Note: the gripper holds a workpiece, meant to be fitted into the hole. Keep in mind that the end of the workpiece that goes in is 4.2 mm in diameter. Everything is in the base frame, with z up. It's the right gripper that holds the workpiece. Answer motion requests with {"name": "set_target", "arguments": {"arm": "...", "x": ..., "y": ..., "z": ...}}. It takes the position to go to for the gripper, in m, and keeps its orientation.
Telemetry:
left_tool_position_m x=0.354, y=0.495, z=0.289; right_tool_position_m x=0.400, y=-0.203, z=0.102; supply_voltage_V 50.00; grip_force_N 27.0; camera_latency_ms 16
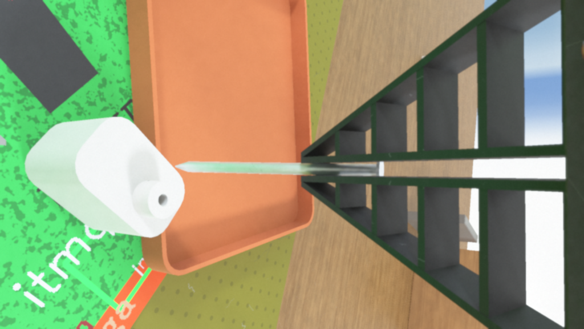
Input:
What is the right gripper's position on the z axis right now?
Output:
0.102

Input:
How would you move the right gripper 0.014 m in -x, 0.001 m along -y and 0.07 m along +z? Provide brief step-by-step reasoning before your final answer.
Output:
Now at x=0.400, y=-0.203, z=0.102
Move by x=-0.014, y=-0.001, z=0.070
x: 0.400 - 0.014 = 0.386
y: -0.203 - 0.001 = -0.204
z: 0.102 + 0.070 = 0.172
Answer: {"name": "set_target", "arguments": {"arm": "right", "x": 0.386, "y": -0.204, "z": 0.172}}

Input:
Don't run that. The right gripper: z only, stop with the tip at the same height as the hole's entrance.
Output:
{"name": "set_target", "arguments": {"arm": "right", "x": 0.400, "y": -0.203, "z": 0.101}}
